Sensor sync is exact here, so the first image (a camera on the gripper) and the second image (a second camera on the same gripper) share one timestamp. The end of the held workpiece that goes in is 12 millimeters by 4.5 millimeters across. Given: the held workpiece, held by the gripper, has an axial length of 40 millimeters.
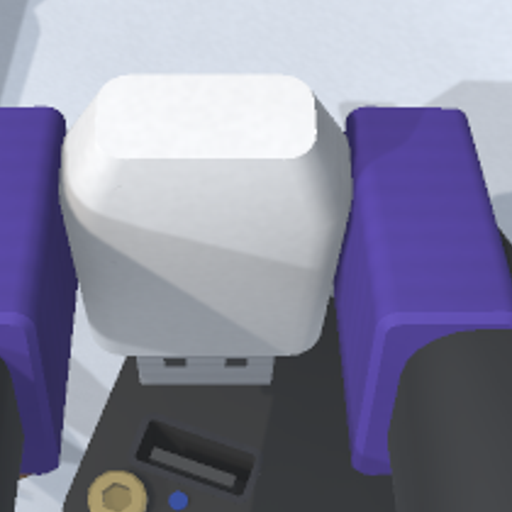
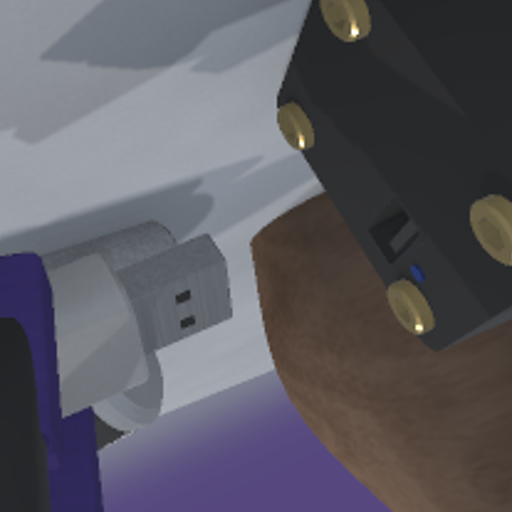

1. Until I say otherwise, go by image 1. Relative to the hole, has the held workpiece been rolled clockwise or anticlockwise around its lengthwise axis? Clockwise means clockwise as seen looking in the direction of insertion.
Anticlockwise

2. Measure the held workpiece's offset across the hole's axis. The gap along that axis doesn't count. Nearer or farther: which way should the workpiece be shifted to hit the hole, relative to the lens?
Nearer
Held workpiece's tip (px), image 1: x=205, y=362
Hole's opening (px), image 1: x=195, y=457
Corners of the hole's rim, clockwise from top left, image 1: x=150, y=418, x=257, y=456, x=241, y=497, x=133, y=458
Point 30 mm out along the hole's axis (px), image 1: x=192, y=353
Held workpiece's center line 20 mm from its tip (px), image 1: x=205, y=264
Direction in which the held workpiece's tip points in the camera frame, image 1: [0.00, 0.45, 0.90]
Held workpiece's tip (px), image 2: x=220, y=275
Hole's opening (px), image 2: x=392, y=231
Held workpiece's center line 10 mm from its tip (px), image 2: x=142, y=309
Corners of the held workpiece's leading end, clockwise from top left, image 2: x=207, y=231, x=227, y=260, x=233, y=318, x=215, y=289
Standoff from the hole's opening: 20 mm
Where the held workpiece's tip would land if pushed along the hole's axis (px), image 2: x=377, y=208
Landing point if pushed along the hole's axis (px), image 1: x=205, y=431
